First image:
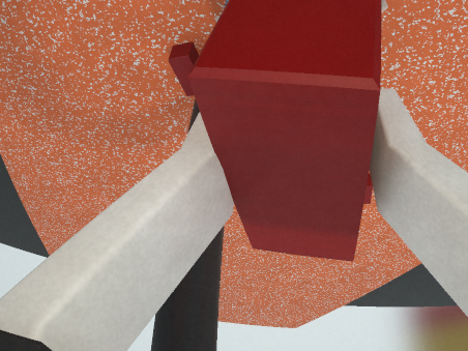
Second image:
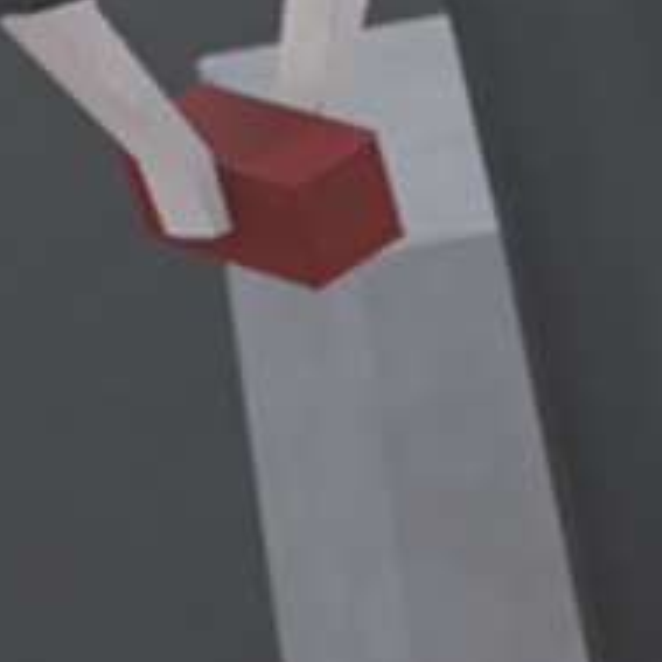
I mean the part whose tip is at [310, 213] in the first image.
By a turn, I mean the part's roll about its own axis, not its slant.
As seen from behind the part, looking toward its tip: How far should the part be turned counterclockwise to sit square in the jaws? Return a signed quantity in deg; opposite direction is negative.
10
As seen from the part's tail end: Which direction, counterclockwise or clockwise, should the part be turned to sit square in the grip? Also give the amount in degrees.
10 degrees counterclockwise
